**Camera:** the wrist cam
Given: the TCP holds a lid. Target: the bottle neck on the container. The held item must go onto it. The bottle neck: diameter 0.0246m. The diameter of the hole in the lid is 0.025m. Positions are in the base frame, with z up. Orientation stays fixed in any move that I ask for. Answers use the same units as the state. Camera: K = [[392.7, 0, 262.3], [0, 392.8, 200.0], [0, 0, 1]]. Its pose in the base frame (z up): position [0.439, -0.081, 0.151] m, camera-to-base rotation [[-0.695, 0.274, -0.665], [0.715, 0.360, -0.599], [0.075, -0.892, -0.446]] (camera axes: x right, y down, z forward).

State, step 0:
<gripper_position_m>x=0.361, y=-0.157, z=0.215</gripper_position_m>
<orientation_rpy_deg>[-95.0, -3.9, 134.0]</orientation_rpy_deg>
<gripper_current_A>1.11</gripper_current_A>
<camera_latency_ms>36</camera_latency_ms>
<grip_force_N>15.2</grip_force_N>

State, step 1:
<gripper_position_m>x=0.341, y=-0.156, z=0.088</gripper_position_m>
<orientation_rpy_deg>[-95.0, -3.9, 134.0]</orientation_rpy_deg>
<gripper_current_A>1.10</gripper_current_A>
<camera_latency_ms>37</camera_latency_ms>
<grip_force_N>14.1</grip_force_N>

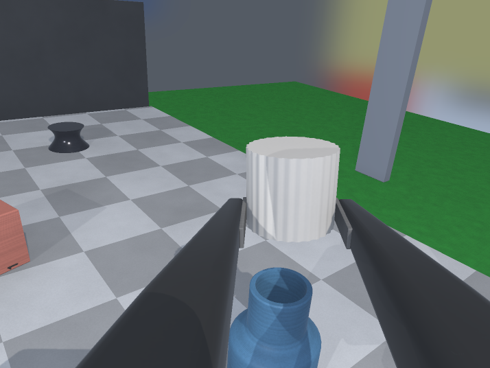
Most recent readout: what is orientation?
[-95.0, -3.9, 134.0]
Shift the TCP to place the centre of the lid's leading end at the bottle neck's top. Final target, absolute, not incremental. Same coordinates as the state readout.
x=0.340, y=-0.157, z=0.059
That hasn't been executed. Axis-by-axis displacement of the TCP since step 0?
x=-0.020, y=0.001, z=-0.127
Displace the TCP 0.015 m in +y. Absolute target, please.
x=0.341, y=-0.141, z=0.088
